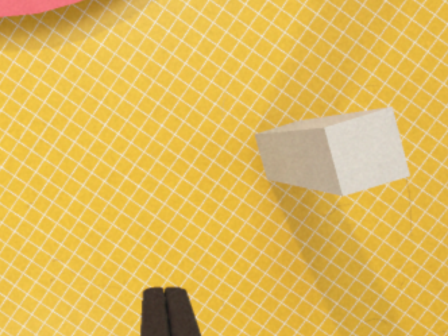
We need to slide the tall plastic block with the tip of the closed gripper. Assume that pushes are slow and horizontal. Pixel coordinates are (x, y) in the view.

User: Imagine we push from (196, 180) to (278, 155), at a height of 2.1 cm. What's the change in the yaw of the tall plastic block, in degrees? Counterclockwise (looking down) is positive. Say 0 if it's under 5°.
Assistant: 0
